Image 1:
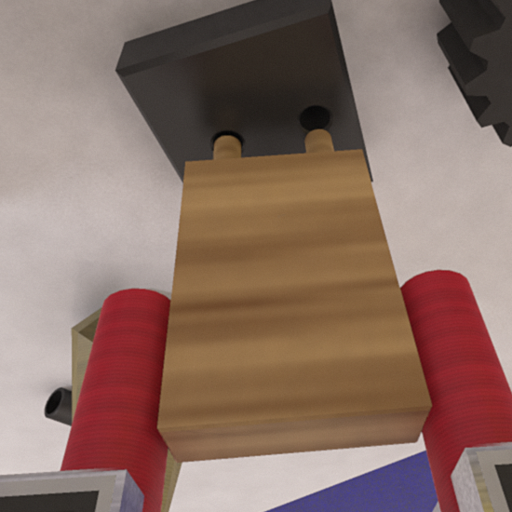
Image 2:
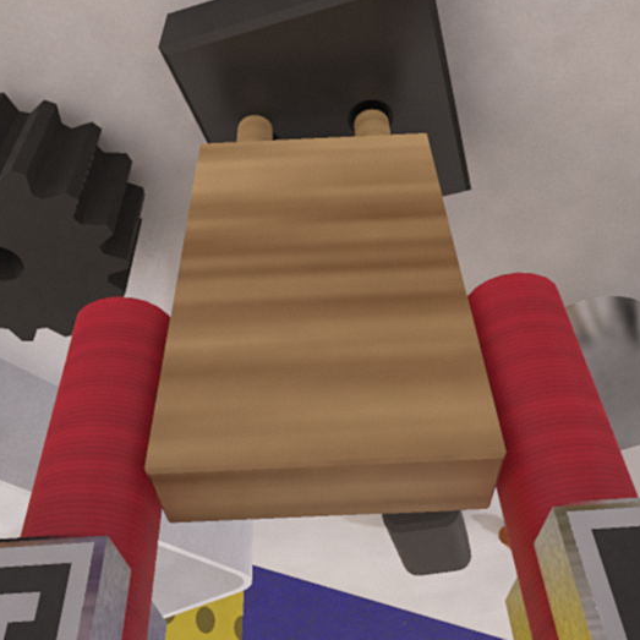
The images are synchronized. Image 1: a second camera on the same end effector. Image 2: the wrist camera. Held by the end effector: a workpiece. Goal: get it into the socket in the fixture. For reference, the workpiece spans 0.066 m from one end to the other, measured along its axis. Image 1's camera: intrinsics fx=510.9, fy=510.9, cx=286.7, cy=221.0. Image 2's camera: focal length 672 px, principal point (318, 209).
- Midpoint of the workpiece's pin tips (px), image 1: (272, 141)
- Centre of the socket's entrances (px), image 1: (270, 132)
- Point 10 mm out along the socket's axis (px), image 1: (272, 160)
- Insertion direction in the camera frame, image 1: [-0.06, -0.72, 0.69]
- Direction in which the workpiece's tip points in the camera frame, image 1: [-0.07, -0.72, 0.69]
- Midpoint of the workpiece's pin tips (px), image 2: (313, 124)
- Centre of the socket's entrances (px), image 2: (315, 133)
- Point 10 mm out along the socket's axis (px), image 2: (317, 167)
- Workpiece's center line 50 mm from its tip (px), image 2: (322, 360)
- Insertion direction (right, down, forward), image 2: [-0.04, -0.67, 0.74]
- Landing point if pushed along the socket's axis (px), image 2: (313, 123)
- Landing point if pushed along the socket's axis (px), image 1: (272, 140)
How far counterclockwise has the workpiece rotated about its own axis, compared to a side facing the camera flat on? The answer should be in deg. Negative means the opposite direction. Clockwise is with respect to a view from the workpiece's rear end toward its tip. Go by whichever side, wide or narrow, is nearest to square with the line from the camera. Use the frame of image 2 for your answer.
1
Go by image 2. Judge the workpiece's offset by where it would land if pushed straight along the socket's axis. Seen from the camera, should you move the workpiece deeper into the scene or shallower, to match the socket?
Deeper
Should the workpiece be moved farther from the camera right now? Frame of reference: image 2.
Yes
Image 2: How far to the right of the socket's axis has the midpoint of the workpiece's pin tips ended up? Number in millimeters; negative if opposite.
0
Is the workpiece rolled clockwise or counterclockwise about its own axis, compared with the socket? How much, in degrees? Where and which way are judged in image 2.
Clockwise, 14 deg
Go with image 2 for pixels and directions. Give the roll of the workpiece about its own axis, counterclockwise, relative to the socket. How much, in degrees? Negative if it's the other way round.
-14
